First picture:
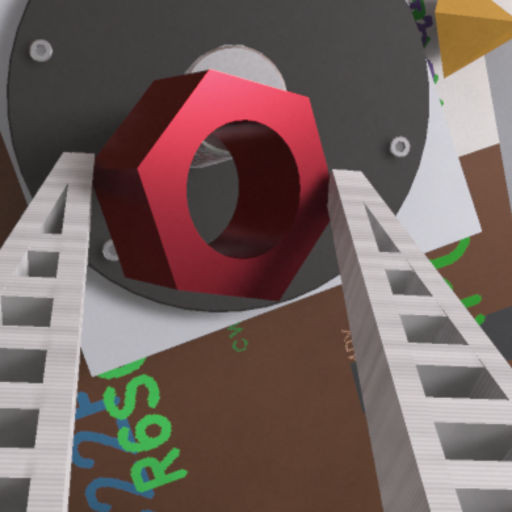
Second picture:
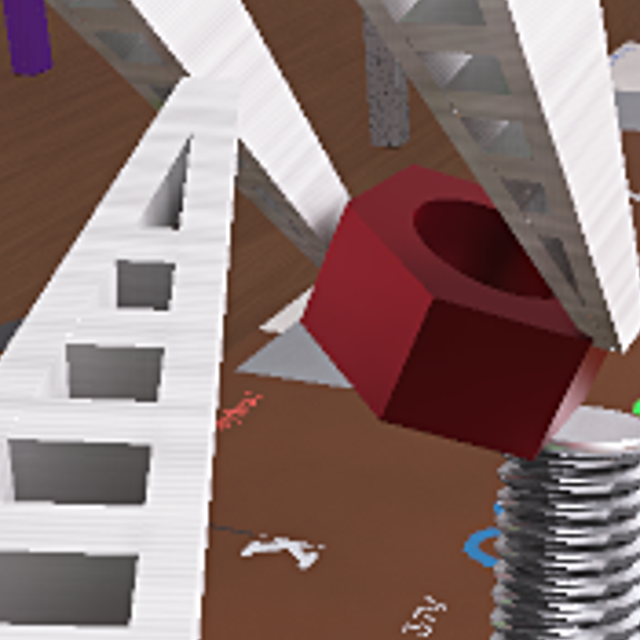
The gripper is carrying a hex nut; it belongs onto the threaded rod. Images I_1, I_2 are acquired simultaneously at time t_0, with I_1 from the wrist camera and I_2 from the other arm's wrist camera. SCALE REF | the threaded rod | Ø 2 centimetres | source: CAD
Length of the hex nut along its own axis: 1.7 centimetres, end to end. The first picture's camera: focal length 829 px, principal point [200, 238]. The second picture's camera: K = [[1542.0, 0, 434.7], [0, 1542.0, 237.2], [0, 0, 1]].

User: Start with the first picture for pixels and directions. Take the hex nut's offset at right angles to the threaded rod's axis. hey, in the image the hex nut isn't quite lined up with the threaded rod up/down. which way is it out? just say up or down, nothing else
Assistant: down
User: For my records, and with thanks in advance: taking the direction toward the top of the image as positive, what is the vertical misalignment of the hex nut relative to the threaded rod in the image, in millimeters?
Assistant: -15.6 mm
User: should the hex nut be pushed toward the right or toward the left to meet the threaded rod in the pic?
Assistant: toward the right
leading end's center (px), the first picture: [187, 188]
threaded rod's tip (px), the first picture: [234, 99]
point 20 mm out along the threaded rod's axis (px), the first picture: [253, 85]
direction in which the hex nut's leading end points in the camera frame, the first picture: [-0.53, -0.07, 0.85]
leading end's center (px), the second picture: [444, 363]
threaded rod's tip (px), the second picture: [578, 423]
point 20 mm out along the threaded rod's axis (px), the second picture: [587, 265]
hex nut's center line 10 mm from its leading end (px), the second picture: [474, 296]
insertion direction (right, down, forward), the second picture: [-0.04, 0.99, 0.14]
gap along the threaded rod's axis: 8.1 mm
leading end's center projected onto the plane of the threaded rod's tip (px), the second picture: [441, 428]
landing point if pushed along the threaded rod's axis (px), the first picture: [183, 188]
